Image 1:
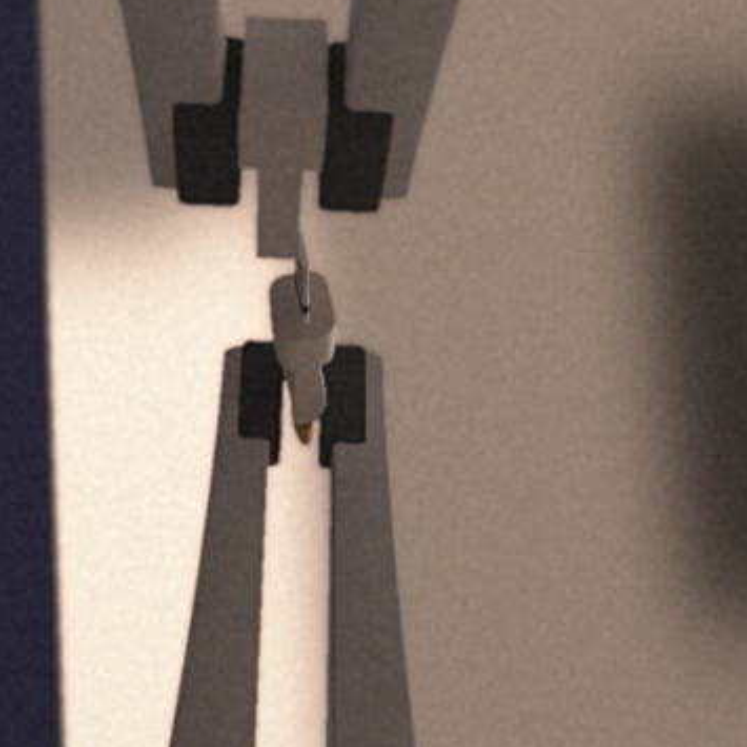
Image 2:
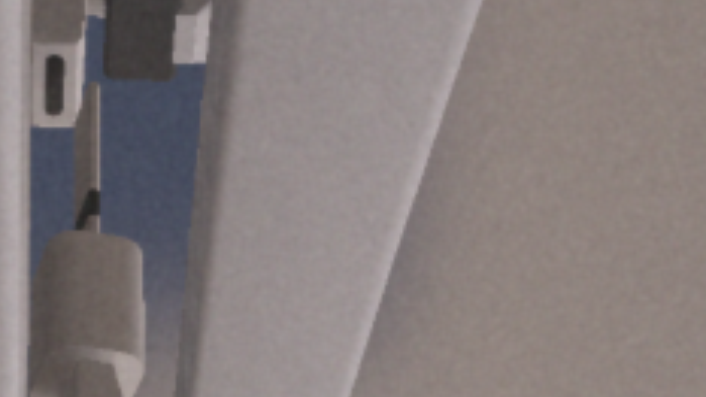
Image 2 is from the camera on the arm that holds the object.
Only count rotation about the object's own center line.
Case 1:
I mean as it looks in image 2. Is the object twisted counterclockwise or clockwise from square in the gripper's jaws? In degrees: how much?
14 degrees clockwise
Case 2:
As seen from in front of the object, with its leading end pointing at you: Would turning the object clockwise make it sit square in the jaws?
yes
